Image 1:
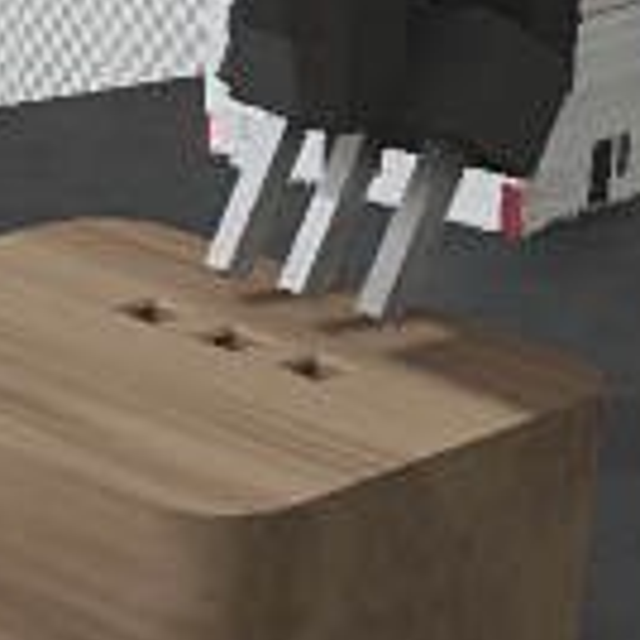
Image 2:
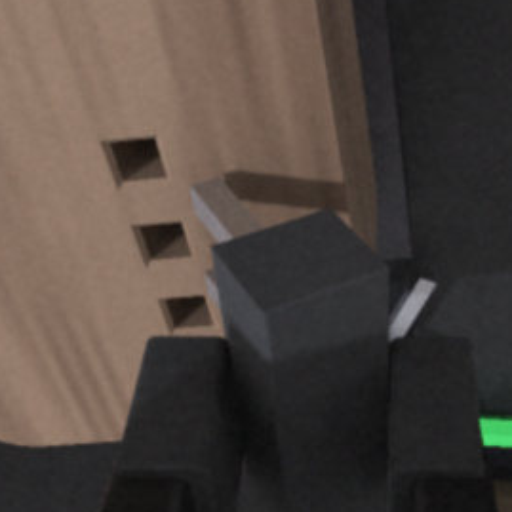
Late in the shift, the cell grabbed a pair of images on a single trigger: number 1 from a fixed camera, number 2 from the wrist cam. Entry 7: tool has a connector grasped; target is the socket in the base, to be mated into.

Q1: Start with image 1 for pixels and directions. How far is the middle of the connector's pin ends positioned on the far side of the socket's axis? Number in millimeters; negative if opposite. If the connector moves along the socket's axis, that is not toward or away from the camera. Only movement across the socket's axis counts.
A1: 3
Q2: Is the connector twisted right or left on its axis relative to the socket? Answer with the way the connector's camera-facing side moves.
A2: Left
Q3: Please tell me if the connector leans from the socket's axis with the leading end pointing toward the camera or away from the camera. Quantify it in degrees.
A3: 23 degrees toward
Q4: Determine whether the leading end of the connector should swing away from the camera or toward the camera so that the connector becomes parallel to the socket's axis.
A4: Away
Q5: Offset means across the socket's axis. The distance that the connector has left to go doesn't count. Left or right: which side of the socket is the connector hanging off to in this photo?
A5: right
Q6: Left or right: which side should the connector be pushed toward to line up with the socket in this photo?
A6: left
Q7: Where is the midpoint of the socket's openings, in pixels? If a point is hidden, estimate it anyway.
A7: (234, 337)
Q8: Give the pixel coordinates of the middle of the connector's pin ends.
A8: (299, 295)
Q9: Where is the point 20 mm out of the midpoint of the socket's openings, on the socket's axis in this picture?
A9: (241, 147)
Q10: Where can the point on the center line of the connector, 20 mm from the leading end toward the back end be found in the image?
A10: (372, 117)
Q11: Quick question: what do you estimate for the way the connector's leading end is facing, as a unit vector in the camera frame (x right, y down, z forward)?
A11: [-0.39, 0.92, 0.09]
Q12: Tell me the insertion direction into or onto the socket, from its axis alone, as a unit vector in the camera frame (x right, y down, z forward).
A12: [-0.04, 0.87, 0.48]
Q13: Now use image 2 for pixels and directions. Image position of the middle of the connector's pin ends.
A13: (219, 278)
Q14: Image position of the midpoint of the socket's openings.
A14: (165, 245)
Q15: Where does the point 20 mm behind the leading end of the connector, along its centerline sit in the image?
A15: (290, 371)
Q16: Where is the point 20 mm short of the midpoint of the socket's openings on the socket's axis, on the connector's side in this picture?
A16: (136, 356)
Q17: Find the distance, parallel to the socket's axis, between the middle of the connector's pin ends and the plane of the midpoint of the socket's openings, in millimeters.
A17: 4 mm
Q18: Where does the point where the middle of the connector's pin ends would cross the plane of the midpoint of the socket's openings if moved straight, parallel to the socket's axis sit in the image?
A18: (223, 258)
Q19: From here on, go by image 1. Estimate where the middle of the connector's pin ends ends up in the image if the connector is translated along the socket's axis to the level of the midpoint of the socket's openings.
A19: (297, 331)
